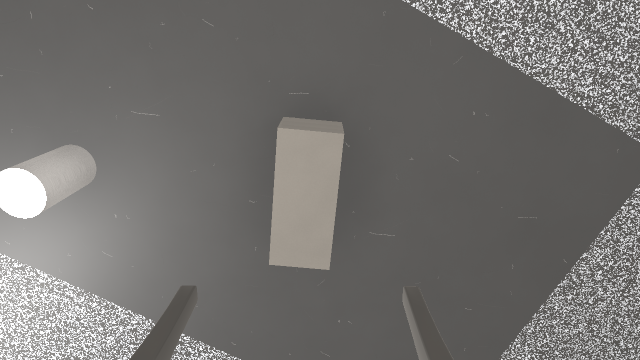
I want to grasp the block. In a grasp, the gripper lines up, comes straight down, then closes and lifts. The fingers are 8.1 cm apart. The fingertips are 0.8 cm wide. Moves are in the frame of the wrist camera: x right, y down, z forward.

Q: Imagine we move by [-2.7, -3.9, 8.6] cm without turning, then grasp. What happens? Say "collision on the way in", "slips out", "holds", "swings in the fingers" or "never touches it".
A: collision on the way in
